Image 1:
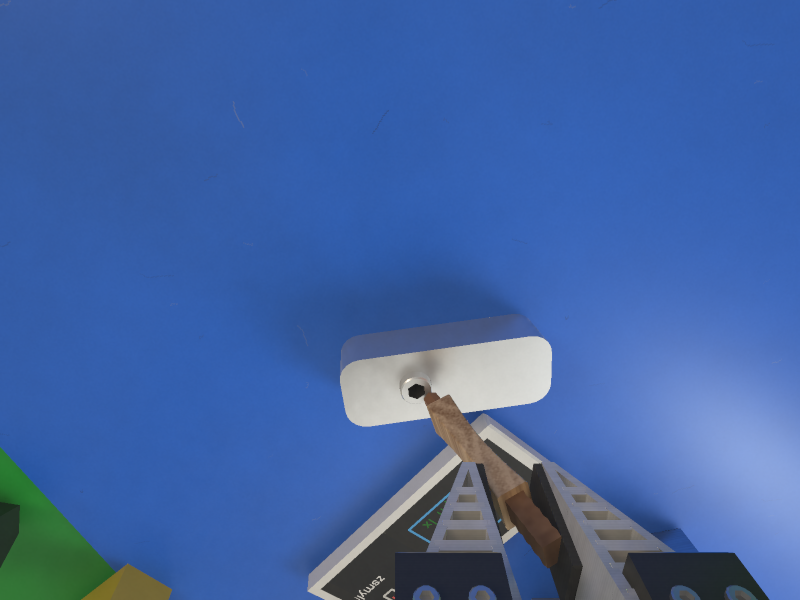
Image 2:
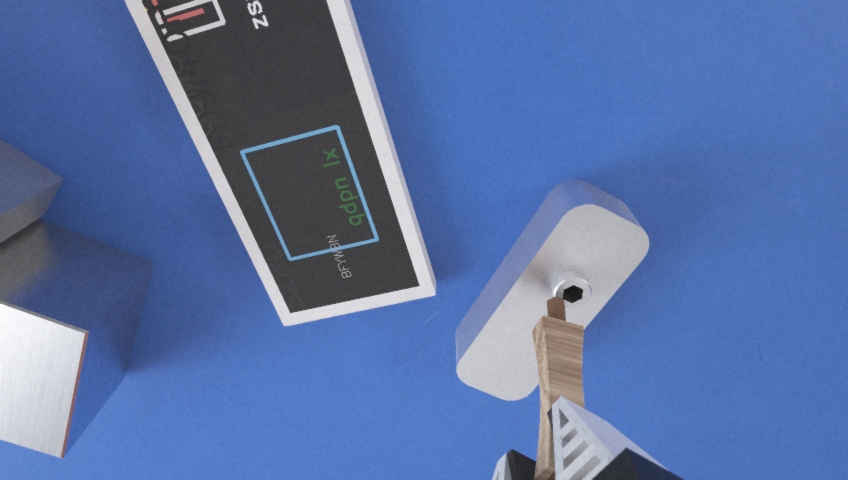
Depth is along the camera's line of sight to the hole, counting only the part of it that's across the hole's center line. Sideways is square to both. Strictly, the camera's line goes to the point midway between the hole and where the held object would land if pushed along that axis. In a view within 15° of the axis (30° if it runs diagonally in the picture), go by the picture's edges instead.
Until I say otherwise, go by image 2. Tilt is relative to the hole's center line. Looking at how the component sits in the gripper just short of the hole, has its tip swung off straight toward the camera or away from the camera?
Its tip has swung 11° toward the camera.
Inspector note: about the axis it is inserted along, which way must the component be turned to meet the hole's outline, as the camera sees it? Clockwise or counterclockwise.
clockwise
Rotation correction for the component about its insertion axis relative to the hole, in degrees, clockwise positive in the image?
+12
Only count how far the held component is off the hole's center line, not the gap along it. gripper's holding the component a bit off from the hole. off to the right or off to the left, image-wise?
to the left
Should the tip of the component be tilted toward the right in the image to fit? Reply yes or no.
no
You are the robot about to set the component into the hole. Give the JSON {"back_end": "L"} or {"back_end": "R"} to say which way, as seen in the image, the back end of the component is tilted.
{"back_end": "L"}
